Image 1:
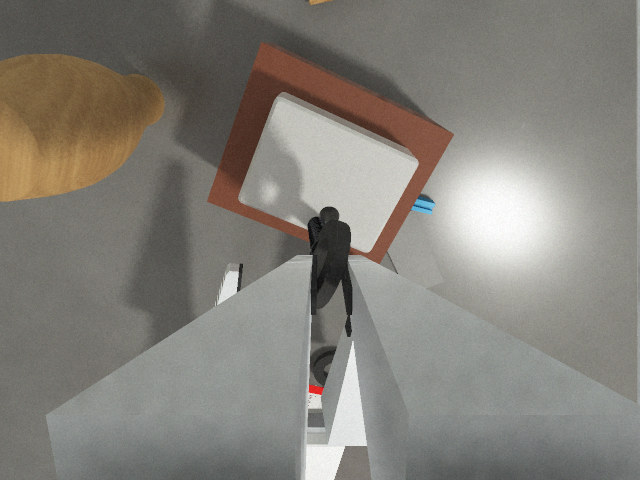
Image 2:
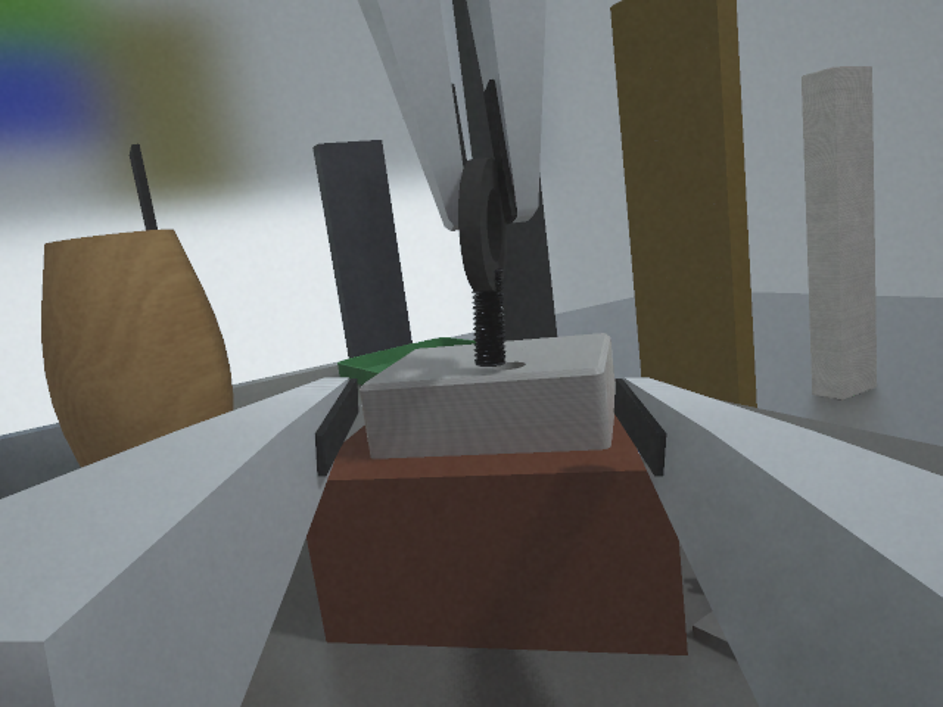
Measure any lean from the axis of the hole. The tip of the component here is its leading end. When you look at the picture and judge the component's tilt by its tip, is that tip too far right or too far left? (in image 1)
The tip is too far left.
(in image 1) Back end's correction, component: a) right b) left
b
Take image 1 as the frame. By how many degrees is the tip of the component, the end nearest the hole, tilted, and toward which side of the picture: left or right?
5° to the left
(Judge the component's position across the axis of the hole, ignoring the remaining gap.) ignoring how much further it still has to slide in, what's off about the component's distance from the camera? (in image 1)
it's too far
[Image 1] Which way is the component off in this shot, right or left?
It's off to the left.
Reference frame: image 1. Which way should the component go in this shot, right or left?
It should go right.
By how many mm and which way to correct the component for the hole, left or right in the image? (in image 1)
6 mm right
